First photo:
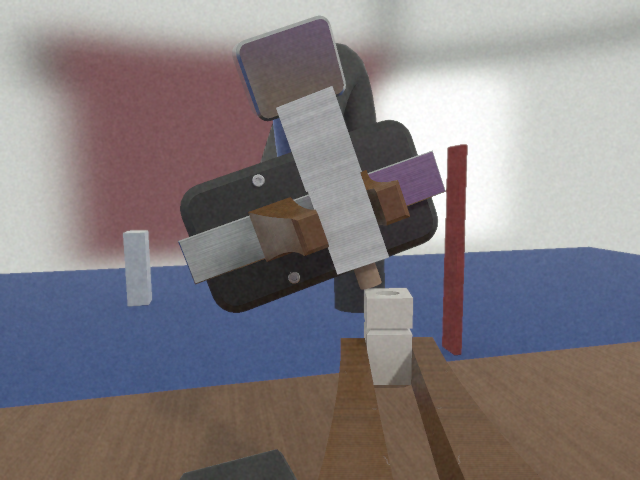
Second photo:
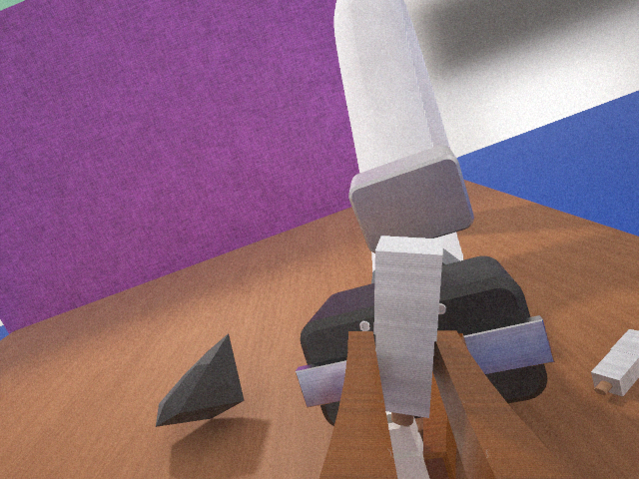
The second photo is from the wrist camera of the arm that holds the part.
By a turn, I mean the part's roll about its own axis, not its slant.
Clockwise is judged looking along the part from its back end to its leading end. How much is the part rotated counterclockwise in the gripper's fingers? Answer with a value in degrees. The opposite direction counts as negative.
-13
